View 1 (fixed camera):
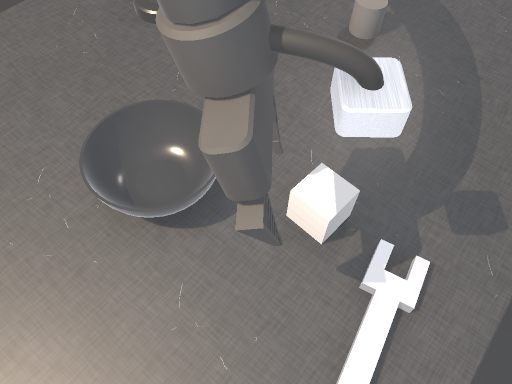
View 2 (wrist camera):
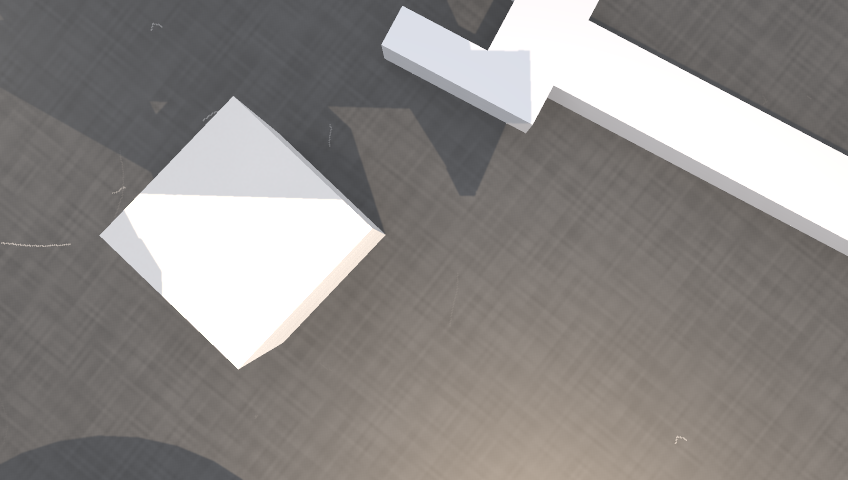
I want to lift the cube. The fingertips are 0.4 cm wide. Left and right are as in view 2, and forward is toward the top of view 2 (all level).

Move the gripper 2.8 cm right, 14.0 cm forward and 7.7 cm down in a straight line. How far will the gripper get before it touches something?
All the way
